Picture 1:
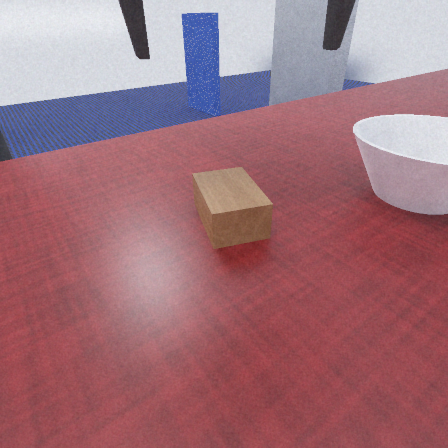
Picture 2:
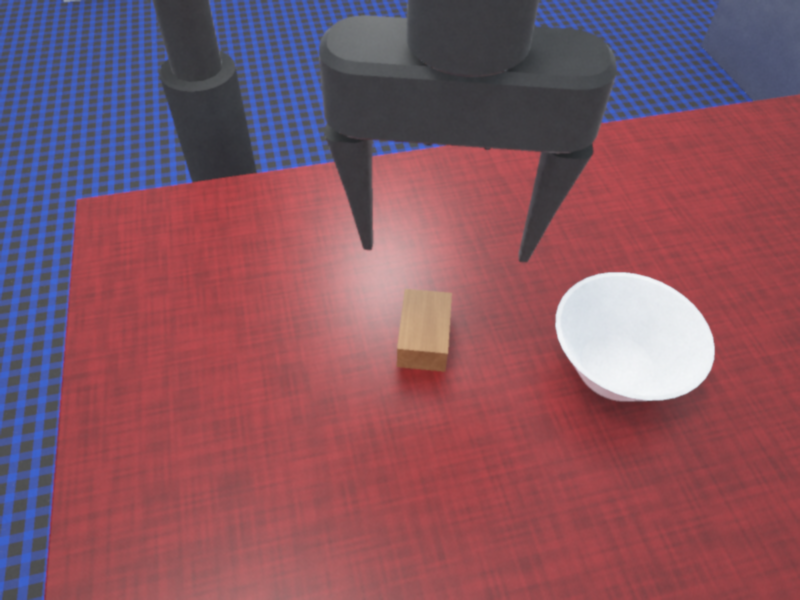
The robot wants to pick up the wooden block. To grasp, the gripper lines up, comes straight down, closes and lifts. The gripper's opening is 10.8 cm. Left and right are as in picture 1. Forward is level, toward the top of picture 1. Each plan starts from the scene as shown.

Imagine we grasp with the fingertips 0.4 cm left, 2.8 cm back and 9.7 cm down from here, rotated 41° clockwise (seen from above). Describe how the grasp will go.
It slips out as the fingers close.

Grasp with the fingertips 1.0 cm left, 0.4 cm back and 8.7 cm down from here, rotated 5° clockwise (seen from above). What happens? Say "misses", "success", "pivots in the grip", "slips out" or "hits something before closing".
success

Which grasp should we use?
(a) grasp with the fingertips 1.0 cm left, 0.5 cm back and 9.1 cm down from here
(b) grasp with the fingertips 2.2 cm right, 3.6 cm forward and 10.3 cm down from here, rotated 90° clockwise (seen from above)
(a)
